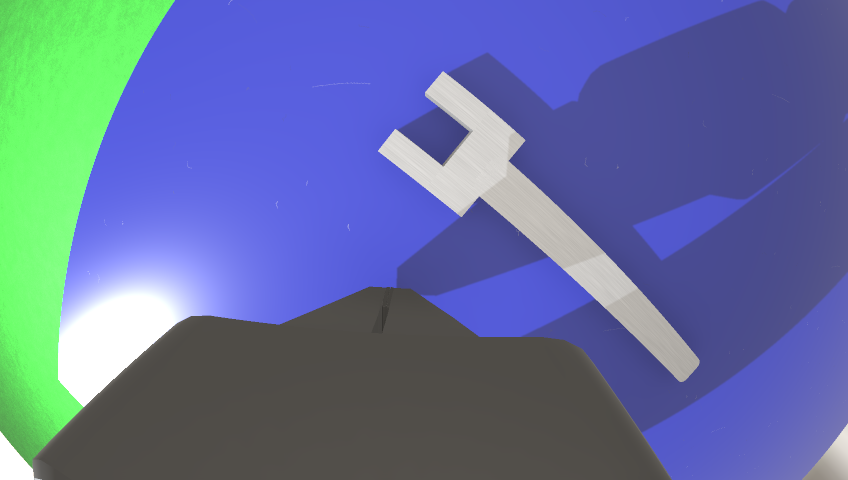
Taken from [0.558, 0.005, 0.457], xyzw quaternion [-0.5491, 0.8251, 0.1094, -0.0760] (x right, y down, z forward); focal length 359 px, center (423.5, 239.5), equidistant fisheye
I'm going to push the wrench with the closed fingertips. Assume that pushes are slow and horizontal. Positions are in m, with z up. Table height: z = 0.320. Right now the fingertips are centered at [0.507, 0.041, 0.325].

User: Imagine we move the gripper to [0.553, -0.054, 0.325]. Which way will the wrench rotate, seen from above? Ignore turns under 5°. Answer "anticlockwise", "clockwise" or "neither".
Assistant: clockwise

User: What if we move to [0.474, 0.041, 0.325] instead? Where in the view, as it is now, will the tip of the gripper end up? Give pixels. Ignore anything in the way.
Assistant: [421, 361]
